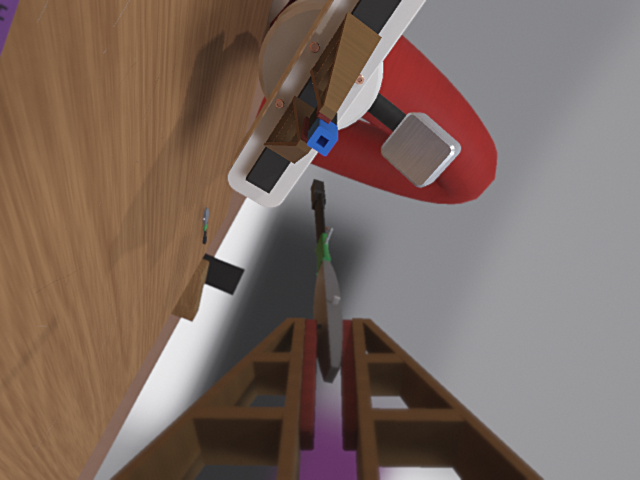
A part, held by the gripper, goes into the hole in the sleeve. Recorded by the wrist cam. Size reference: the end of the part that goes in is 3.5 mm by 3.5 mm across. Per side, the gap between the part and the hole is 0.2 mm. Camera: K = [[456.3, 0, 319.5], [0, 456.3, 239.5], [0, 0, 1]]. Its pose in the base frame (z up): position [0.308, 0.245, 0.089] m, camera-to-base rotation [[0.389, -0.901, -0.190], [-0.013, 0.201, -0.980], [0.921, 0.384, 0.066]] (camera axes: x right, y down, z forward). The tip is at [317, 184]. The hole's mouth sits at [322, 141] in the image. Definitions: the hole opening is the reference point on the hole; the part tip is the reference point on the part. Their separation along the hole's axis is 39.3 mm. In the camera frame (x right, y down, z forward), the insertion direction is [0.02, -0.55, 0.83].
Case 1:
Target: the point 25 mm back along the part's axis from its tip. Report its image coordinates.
[319, 220]
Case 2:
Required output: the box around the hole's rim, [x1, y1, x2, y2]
[315, 134, 329, 147]
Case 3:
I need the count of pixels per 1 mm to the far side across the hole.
2.3
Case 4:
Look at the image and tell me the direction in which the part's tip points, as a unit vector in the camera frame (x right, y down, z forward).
[-0.04, -0.52, 0.85]
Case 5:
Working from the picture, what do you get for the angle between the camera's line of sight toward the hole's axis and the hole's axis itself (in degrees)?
21°
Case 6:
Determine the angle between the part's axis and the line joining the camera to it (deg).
24°
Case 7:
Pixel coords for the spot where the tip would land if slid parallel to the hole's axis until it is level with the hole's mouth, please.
[319, 141]
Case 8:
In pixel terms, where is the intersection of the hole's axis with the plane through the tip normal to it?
[320, 185]
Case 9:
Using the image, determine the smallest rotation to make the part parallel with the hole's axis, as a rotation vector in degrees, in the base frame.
[-2, -1, 3]
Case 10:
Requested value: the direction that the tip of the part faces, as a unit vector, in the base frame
[0.29, -0.94, -0.18]
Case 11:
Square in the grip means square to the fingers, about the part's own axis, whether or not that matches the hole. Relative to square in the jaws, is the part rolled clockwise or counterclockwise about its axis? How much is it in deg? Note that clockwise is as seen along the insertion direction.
Unclear from this view: probably between 33° clockwise and 4° clockwise. I'd look again from closer, or from another side.
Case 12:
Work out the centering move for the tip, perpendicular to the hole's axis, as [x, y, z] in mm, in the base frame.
[0.3, -0.1, 1.1]
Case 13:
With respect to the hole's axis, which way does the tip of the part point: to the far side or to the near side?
Far side
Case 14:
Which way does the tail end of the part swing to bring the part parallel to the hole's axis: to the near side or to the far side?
Far side
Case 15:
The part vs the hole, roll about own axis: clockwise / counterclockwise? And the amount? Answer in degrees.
Unclear from this view: probably between 7° clockwise and 22° counterclockwise. I'd look again from closer, or from another side.
